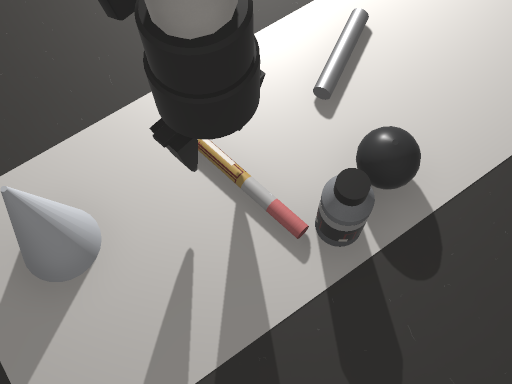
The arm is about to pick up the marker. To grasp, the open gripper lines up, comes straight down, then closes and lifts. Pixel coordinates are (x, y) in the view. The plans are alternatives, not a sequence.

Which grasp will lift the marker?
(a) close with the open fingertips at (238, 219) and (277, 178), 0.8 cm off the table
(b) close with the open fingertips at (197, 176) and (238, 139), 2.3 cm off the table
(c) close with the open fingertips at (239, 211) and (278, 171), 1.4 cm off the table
(a)

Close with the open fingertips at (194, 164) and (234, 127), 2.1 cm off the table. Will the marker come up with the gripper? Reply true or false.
false

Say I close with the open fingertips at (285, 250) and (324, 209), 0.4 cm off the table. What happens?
A finger hits the bottle on the way in.
